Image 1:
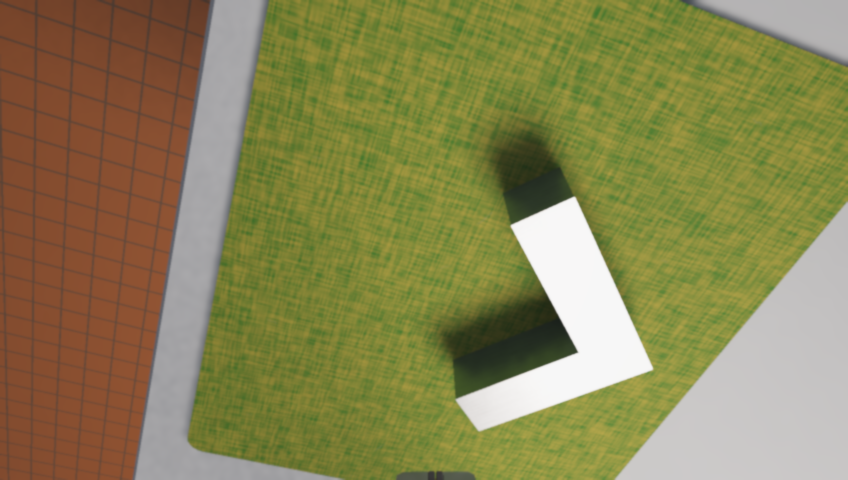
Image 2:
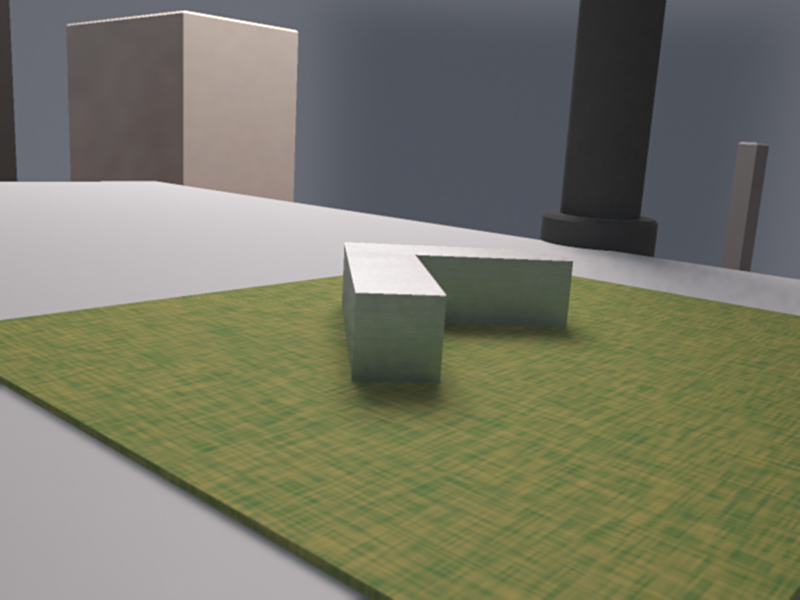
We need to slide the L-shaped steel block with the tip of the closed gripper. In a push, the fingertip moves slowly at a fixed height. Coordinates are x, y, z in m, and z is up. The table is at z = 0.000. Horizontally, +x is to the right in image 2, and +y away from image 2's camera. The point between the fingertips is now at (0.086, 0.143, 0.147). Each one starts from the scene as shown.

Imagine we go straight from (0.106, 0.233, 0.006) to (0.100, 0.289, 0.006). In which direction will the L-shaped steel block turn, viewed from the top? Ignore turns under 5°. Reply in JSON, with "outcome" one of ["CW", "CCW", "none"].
{"outcome": "CCW"}

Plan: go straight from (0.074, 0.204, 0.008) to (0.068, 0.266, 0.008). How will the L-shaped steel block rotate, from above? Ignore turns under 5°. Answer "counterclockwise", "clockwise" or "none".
counterclockwise

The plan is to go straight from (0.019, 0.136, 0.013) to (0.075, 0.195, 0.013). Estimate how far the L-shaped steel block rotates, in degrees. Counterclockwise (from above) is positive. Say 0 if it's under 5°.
18

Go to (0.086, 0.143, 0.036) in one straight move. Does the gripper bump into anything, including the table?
No

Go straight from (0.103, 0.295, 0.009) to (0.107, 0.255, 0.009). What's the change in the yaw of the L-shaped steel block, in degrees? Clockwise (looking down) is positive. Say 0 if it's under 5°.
17

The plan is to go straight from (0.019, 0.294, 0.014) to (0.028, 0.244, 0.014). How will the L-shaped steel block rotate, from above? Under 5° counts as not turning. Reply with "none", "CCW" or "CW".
CCW

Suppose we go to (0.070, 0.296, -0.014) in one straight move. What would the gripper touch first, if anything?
The L-shaped steel block

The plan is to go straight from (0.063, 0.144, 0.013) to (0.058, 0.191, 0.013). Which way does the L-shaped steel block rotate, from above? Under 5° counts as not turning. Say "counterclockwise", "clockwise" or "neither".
neither

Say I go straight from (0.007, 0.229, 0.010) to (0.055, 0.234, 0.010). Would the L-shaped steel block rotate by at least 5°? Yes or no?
No

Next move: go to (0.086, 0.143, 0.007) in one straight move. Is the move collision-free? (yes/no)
yes
